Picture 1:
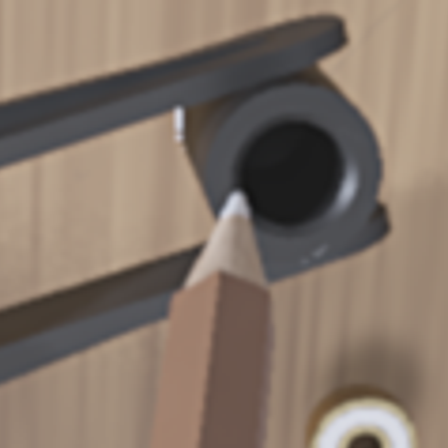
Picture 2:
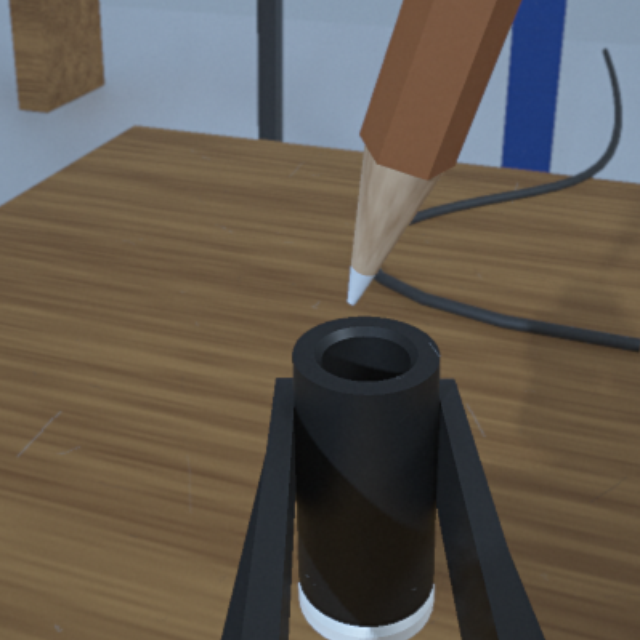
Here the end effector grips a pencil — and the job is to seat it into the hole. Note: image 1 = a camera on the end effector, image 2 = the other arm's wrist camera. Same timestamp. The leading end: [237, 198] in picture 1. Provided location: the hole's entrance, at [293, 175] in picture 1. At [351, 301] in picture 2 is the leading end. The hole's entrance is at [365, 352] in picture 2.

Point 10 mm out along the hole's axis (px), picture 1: [307, 196]
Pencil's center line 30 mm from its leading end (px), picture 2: [438, 63]
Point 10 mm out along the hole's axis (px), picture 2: [365, 276]
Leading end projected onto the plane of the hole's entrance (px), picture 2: [352, 382]
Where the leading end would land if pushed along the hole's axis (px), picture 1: [226, 177]

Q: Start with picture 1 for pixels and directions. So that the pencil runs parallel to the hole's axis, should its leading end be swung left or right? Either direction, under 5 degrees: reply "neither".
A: Left

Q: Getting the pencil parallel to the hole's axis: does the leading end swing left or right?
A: Left

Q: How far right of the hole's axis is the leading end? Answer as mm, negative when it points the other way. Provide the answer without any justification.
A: -6.6

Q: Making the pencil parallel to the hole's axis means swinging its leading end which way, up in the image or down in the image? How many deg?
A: Down, 18.7 degrees

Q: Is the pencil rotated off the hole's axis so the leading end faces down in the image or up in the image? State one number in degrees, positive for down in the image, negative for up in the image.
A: -18.7

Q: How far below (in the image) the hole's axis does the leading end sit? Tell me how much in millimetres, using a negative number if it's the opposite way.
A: 0.2

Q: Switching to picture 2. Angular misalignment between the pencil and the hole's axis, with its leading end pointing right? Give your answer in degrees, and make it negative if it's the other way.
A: -15.8

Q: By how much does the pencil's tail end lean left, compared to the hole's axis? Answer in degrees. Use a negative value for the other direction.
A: -15.8
